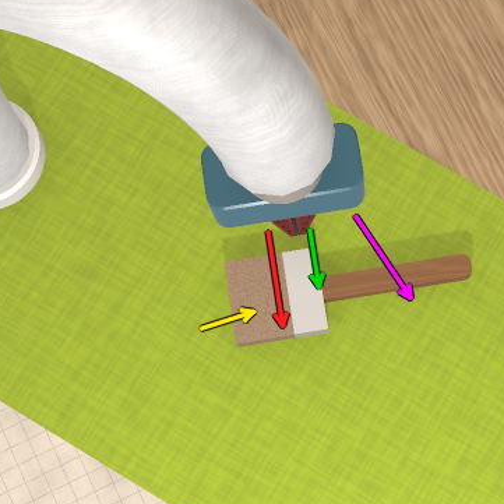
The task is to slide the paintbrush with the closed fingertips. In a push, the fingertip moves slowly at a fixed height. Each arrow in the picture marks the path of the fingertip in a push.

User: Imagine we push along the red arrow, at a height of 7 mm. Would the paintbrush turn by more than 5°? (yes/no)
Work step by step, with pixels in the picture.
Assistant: The push goes from (268, 232) to (282, 325).
In the picture, it goes mostly down.
The center of mass is at (318, 290).
The push's line passes left of the center of mass.
Pushing down, left of the center of mass, turns it counterclockwise.
Answer: yes
